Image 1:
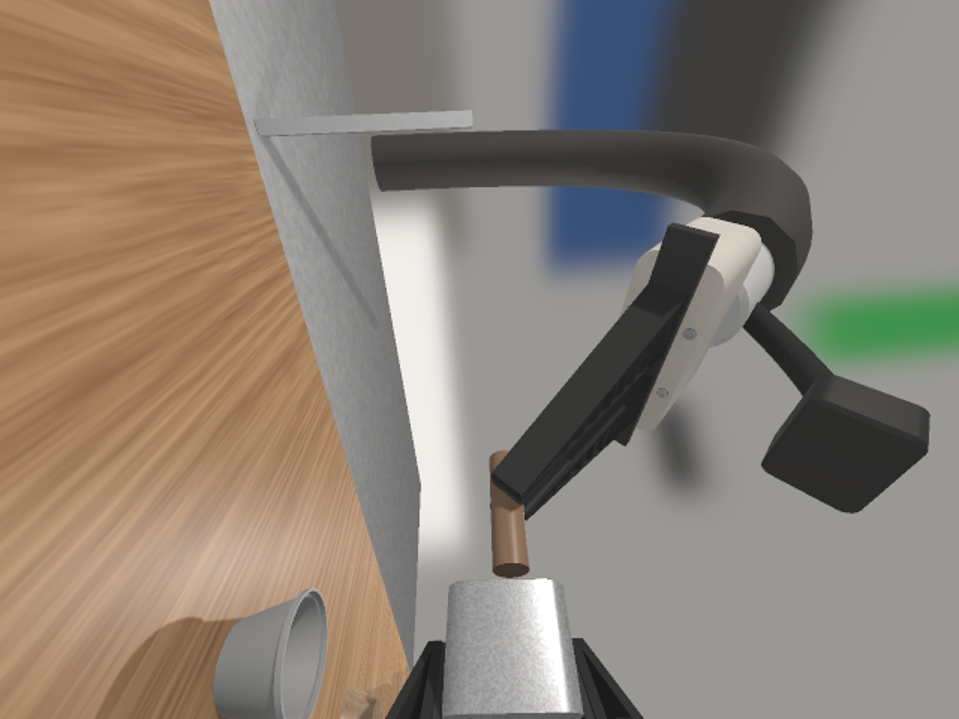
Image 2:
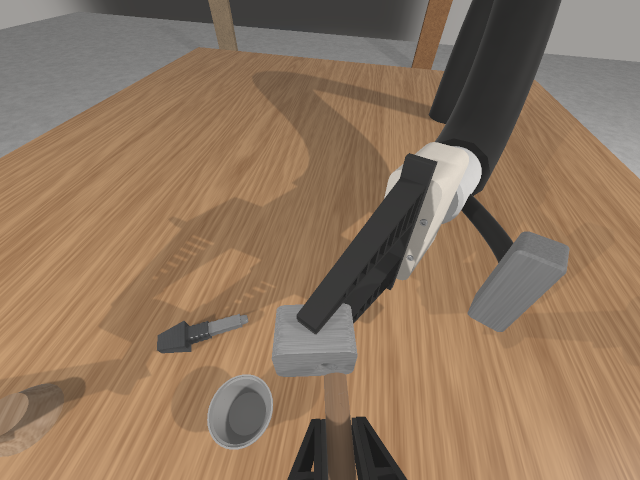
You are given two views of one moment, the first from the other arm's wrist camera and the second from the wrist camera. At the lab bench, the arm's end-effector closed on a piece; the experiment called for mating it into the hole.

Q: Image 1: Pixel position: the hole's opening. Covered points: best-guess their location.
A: [492, 599]

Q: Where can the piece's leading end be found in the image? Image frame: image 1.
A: [511, 570]

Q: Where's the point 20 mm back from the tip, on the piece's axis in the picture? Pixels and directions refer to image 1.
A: [506, 501]

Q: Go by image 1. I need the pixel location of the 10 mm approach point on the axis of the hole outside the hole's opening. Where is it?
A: [491, 559]

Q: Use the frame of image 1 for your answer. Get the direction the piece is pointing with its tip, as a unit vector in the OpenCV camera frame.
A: [0.01, 0.66, -0.75]

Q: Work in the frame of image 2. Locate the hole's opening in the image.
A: [326, 367]

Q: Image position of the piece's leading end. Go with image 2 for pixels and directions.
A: [335, 376]

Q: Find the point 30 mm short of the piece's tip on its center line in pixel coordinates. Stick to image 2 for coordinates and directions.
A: [341, 466]

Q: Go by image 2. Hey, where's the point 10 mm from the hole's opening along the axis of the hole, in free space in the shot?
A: [328, 391]

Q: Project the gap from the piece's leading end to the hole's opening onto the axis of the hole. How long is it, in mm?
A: 6 mm

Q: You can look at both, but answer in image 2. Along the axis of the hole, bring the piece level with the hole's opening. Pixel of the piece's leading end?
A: [334, 363]

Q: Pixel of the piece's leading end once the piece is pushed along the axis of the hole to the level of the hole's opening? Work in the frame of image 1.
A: [512, 594]

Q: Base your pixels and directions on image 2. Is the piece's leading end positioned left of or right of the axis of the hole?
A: Right

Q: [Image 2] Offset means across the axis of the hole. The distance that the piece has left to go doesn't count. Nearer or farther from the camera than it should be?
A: nearer
